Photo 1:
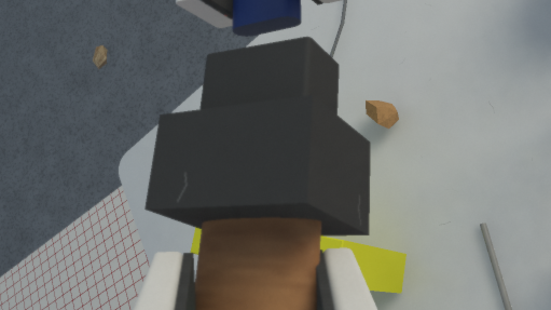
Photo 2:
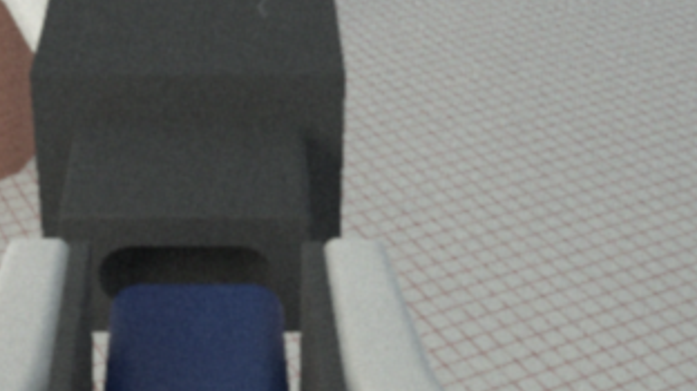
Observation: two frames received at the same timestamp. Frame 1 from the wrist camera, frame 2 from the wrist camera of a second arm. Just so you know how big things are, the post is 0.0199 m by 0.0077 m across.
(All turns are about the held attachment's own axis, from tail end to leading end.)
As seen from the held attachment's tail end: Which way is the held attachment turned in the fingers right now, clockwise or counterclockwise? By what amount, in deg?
30.5° counterclockwise
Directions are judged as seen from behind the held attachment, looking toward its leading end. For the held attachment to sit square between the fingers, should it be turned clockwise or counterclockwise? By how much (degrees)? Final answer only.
30.5° clockwise
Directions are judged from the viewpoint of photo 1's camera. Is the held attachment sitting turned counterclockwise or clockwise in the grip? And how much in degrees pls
30.5° counterclockwise
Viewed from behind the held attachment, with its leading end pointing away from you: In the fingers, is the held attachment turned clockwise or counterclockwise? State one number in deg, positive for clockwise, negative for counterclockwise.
-30.5
